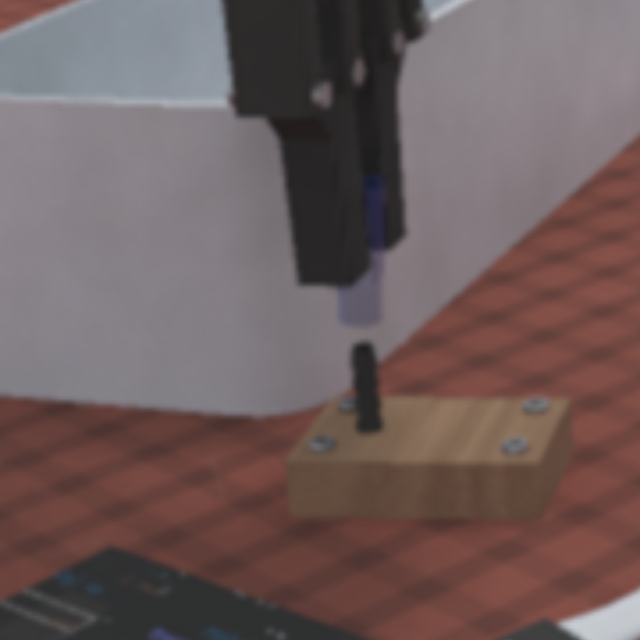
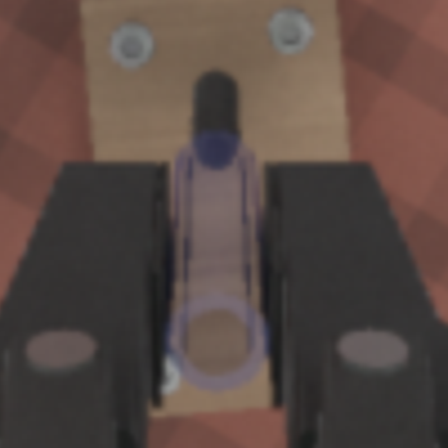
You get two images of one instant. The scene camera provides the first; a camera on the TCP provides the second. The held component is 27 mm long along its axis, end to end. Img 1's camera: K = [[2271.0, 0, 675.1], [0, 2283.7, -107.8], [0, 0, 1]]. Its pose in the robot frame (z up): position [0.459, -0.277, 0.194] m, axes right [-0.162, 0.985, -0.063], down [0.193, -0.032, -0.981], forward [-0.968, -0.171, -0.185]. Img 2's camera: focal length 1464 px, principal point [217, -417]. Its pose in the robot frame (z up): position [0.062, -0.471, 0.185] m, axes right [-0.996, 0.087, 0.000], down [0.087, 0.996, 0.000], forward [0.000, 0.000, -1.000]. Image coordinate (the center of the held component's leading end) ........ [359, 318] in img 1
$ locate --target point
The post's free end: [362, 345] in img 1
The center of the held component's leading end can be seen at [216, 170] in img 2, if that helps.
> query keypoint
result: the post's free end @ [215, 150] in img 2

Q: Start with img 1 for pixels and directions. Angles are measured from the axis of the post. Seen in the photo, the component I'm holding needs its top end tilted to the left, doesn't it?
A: Yes
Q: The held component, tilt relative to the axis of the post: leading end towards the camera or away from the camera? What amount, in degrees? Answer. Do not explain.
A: Away, 2°
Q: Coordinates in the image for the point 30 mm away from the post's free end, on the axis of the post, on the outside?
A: [348, 194]
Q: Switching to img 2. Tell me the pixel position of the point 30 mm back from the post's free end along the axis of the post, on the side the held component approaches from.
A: [215, 290]
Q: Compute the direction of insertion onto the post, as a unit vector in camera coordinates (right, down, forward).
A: [0.00, 0.00, 1.00]
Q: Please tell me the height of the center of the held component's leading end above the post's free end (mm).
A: 5.4 mm
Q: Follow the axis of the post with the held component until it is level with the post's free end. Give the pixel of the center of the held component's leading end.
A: [216, 149]
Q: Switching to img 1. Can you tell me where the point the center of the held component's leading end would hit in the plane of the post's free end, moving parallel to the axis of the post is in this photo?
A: [362, 345]
